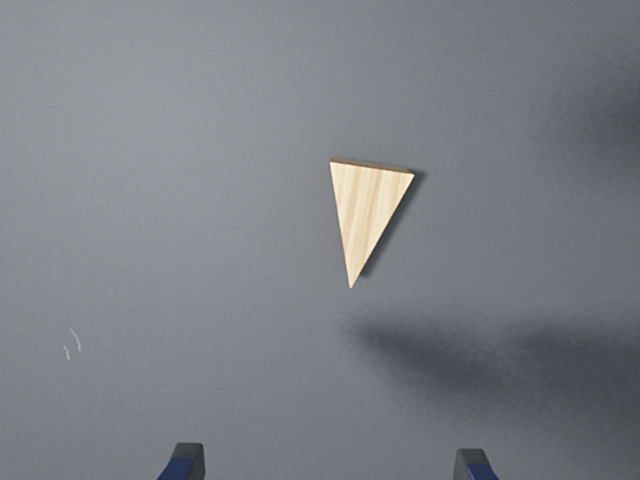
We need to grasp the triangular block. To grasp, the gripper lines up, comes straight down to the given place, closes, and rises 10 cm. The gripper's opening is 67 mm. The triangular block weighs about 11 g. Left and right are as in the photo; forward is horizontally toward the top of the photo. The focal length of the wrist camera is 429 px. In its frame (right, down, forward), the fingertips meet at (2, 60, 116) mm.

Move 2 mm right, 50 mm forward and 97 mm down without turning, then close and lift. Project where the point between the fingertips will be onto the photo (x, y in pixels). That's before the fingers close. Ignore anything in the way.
(333, 202)

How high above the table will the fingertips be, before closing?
8 mm

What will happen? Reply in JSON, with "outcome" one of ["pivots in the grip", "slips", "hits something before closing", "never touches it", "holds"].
{"outcome": "holds"}

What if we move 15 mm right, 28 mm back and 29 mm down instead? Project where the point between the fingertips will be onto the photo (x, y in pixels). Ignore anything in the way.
(370, 459)

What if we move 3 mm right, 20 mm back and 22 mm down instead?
(336, 457)

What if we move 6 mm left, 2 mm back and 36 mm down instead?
(311, 385)

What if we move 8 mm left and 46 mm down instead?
(308, 363)

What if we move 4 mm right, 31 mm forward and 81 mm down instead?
(337, 252)
